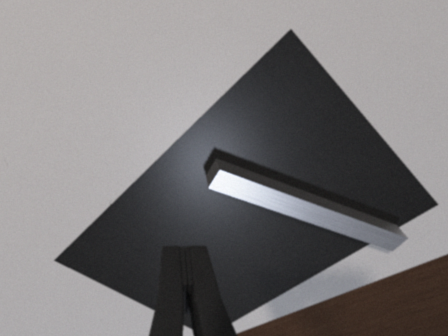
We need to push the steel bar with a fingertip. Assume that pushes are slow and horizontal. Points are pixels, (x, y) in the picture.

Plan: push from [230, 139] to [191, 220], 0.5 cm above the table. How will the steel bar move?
It slides, and turns counterclockwise by about 30° (seen from above).
